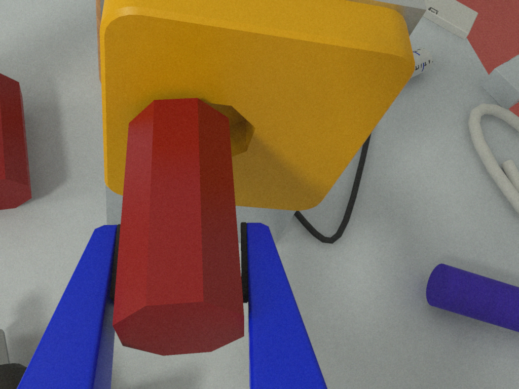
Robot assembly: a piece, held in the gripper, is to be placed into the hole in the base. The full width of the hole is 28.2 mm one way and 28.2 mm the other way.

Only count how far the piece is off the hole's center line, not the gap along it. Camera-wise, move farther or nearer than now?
Farther
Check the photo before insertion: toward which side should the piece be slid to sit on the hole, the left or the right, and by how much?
The right, 5 mm
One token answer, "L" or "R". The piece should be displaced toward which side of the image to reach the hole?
R
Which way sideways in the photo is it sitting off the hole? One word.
left
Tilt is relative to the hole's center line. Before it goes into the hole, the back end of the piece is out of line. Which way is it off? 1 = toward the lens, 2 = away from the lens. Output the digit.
1
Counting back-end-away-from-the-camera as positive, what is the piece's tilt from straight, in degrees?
-9 degrees
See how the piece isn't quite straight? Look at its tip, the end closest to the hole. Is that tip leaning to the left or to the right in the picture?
Left
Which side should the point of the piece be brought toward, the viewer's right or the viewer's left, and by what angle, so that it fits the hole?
The viewer's right, 2°
